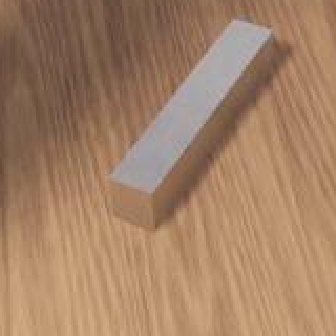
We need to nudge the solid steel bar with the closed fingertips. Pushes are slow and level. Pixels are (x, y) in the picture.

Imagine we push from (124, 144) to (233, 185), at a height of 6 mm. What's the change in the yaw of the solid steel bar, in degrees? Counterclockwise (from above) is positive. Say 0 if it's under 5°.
40
